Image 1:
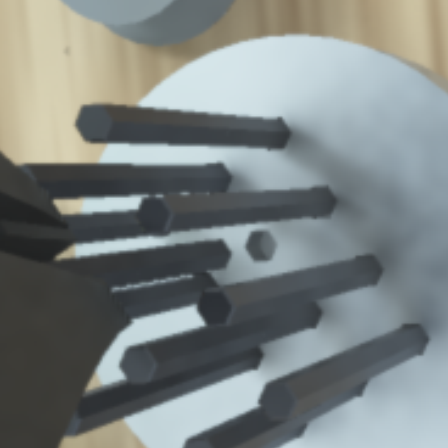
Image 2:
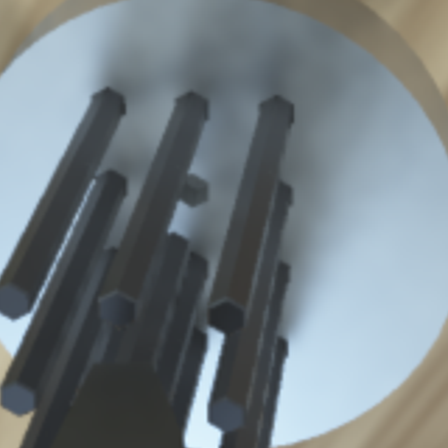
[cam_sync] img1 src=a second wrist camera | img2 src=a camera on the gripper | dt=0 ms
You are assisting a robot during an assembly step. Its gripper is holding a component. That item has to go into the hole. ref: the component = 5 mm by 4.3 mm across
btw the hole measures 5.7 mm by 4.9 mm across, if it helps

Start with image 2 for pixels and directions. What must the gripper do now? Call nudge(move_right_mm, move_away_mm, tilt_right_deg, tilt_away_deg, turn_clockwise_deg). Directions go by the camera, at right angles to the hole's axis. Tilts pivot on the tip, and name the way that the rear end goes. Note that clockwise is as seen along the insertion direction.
nudge(0.0, -0.3, 0, 0, 0)
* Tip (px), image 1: (217, 254)
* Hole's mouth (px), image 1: (261, 245)
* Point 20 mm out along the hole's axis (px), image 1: (208, 253)
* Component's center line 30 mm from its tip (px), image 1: (119, 269)
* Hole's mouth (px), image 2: (192, 190)
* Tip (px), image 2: (174, 246)
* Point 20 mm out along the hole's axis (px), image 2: (171, 254)
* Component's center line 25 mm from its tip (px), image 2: (143, 340)
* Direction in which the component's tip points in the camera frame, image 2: [0.18, -0.45, 0.88]
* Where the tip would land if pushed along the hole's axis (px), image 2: (191, 192)
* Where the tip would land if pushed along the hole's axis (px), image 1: (261, 247)
